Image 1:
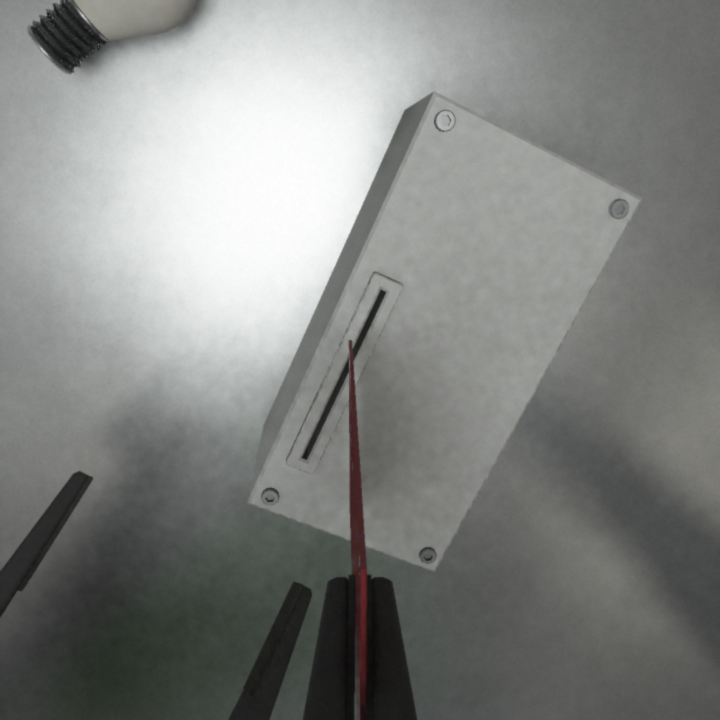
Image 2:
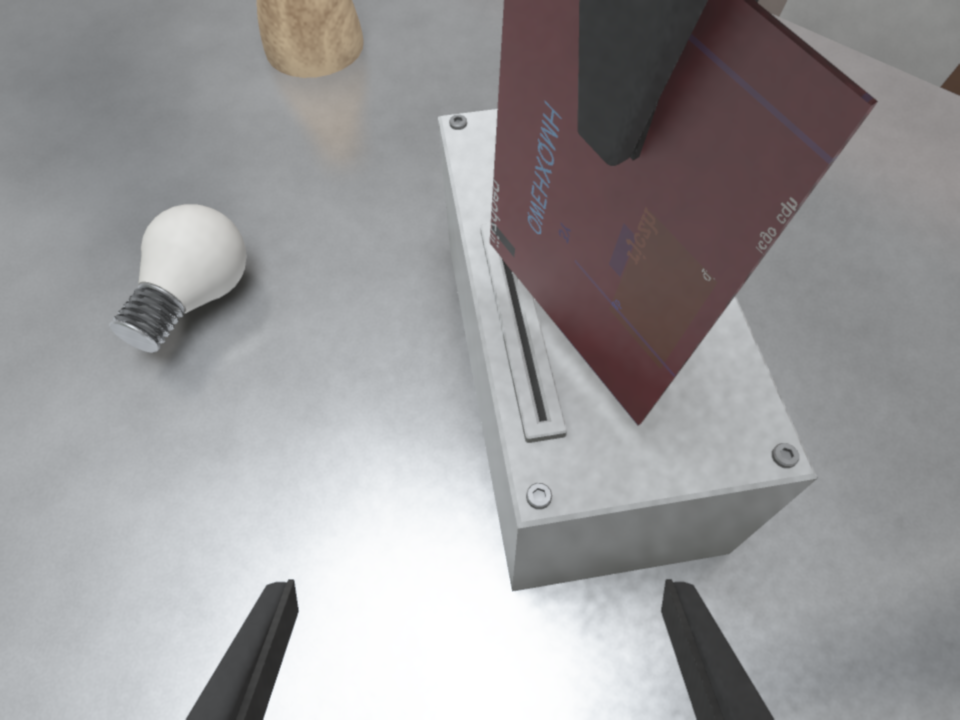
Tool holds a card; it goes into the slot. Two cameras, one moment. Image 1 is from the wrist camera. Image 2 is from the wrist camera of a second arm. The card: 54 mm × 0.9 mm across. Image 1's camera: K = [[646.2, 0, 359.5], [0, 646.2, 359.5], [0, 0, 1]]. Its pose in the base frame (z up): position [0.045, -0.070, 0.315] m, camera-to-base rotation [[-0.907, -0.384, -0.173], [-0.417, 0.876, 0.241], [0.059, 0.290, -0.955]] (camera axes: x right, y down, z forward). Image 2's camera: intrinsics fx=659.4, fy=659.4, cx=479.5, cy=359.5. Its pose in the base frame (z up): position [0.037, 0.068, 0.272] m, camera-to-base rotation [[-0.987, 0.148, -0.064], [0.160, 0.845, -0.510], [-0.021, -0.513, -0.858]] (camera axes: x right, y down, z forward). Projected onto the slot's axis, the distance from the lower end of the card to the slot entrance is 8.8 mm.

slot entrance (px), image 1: (342, 378)
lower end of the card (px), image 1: (350, 431)
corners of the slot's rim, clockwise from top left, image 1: (380, 291), (386, 294), (307, 459), (301, 457)
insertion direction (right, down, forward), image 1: [-0.06, -0.29, 0.96]
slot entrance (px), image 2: (519, 317)
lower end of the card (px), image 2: (560, 328)
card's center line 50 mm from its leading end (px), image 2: (604, 175)
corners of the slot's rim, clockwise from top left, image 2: (496, 233), (503, 232), (547, 417), (539, 418)
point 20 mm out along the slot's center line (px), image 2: (522, 263)
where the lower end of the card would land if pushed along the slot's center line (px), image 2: (557, 349)
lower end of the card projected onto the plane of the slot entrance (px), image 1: (349, 419)
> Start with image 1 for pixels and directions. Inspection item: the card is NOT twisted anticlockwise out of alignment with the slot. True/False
False
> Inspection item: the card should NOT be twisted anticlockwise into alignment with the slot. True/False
True
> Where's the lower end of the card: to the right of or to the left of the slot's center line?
right
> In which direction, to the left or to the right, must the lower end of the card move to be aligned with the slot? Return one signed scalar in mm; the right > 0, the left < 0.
-1
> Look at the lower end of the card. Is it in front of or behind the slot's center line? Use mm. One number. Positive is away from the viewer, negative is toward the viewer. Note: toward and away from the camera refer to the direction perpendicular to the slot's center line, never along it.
12
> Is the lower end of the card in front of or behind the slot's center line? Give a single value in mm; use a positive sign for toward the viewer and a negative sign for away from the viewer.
-12
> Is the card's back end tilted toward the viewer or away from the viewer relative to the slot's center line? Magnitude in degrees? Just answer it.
away, 6 degrees
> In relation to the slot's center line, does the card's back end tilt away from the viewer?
yes
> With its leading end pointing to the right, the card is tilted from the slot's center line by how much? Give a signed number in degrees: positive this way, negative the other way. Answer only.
2
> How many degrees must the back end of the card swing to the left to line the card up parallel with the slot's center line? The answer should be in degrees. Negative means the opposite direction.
-2
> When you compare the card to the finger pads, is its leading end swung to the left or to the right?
left
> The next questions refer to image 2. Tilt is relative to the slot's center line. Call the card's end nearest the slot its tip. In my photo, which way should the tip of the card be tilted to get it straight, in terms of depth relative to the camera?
Toward the camera
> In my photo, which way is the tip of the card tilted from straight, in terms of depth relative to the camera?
Away from the camera
